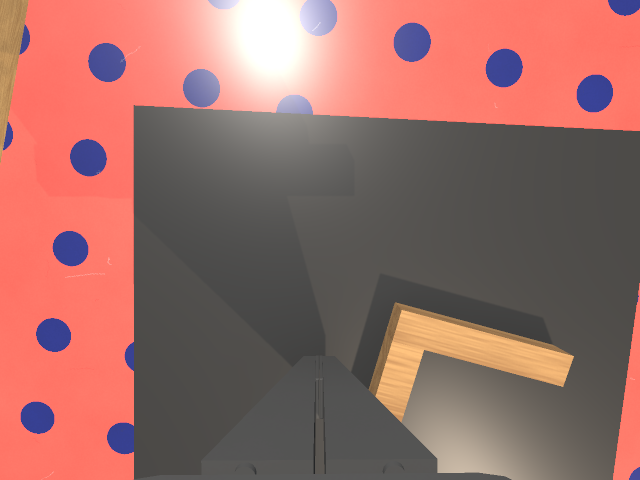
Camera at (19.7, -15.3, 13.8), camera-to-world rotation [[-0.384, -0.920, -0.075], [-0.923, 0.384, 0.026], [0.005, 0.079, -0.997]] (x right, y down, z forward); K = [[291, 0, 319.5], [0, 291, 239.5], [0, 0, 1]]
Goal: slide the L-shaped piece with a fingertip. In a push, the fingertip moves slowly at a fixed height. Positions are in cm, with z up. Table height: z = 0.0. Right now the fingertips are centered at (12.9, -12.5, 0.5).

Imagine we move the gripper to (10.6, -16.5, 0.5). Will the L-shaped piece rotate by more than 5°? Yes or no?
Yes

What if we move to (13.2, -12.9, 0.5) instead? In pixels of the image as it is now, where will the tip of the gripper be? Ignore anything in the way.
(322, 363)

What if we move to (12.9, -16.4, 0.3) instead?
(393, 340)
